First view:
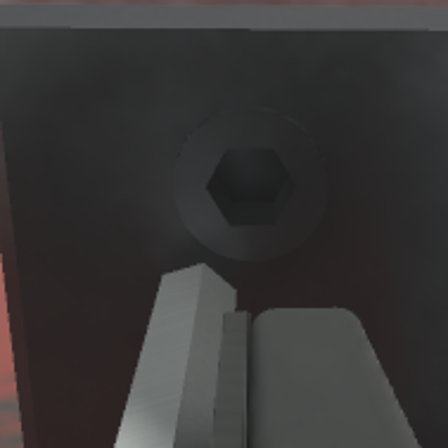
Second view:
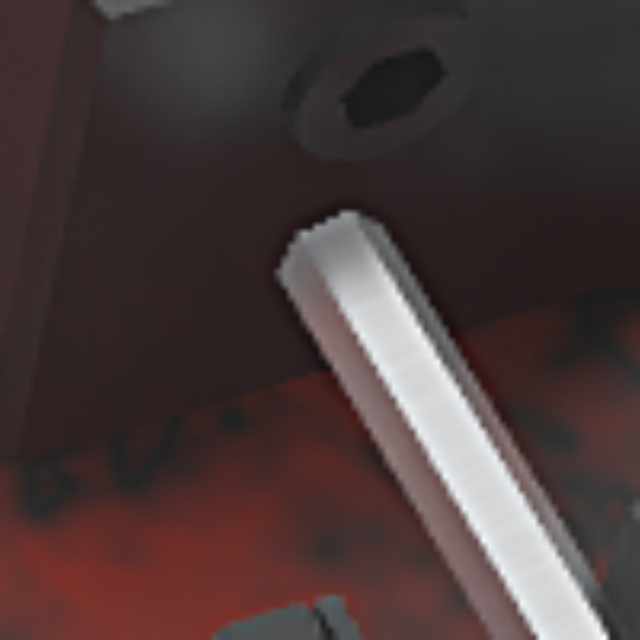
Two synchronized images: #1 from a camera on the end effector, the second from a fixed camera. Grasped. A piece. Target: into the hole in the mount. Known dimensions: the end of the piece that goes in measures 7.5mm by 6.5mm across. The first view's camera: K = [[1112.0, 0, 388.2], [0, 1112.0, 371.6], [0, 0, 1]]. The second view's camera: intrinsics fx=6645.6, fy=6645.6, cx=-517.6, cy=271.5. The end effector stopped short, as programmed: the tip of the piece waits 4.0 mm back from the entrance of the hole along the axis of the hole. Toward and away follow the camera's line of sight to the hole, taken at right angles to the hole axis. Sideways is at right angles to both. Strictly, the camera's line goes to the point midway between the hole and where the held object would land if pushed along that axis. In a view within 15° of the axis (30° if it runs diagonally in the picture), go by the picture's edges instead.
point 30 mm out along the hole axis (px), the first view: (246, 289)
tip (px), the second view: (326, 244)
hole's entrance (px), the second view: (392, 88)
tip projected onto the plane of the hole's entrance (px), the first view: (198, 287)
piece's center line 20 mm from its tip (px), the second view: (465, 477)
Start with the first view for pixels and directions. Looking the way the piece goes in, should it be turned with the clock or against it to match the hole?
With it
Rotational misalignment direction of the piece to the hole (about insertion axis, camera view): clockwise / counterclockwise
counterclockwise
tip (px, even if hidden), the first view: (196, 301)
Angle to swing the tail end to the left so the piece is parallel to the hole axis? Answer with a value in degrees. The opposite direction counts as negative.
0
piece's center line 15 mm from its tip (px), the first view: (185, 363)
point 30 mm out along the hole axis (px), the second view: (609, 440)
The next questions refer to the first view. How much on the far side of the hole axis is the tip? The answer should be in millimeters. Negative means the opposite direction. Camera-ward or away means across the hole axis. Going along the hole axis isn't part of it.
10.0
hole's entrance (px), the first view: (251, 187)
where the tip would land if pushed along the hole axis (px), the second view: (298, 198)
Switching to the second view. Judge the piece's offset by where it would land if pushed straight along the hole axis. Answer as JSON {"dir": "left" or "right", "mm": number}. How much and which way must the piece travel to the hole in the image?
{"dir": "right", "mm": 8.9}
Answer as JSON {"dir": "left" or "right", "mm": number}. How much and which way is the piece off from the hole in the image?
{"dir": "left", "mm": 8.9}
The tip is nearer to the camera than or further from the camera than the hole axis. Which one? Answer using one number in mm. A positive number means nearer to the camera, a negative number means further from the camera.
-5.9
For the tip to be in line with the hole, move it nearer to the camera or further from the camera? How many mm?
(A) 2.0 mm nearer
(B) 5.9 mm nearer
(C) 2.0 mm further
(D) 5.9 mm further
B
